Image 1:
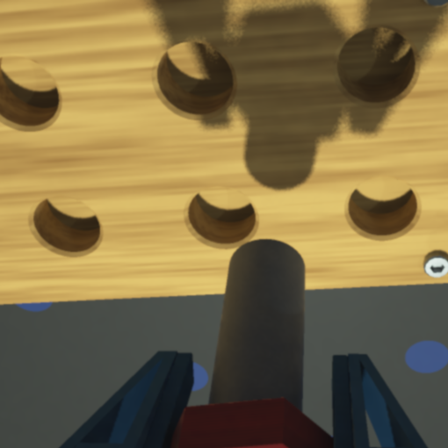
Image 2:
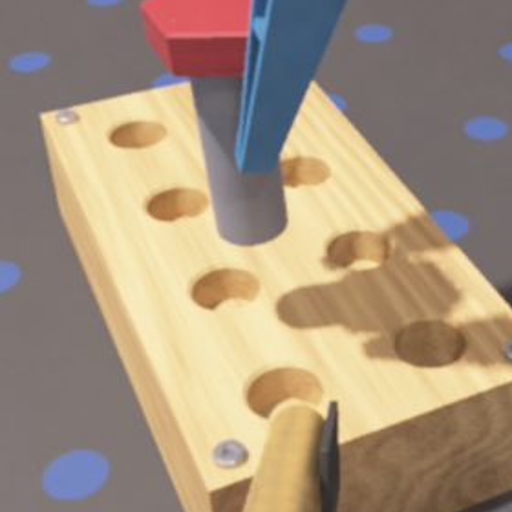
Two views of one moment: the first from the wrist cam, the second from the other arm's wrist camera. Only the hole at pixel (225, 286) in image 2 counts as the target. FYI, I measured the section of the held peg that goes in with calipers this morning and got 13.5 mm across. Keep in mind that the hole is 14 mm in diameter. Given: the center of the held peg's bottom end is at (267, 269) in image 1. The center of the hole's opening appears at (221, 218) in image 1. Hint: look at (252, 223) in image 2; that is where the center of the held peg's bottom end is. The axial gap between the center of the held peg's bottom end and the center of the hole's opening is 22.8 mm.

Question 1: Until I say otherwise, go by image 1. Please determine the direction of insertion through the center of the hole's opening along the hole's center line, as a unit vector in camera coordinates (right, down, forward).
[0.04, -0.58, 0.82]

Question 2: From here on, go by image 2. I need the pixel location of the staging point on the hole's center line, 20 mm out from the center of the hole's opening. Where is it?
(216, 205)

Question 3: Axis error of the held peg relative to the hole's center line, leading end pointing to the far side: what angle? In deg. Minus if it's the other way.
3

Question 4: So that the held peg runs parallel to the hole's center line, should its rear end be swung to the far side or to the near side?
Far side

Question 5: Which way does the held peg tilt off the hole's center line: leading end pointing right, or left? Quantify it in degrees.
Right, 3°

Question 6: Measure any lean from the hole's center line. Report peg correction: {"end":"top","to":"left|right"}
{"end":"top","to":"right"}

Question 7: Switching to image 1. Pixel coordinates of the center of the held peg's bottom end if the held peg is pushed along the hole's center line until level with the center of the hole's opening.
(277, 201)

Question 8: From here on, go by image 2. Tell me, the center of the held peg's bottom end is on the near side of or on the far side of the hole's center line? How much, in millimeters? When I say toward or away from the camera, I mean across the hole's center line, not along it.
Near side, 11 mm

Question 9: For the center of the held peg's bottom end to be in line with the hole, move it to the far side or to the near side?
Far side

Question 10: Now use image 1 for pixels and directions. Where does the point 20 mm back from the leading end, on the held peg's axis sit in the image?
(260, 351)

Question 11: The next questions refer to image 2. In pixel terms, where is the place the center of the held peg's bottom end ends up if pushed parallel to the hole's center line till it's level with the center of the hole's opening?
(261, 316)

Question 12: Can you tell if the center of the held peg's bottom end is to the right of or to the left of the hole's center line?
Right

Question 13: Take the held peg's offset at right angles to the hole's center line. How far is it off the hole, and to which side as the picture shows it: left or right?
6 mm to the right

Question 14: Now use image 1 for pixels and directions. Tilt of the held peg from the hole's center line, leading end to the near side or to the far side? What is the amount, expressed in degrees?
Near side, 3°

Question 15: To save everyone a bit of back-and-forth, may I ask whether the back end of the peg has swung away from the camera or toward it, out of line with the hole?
Away
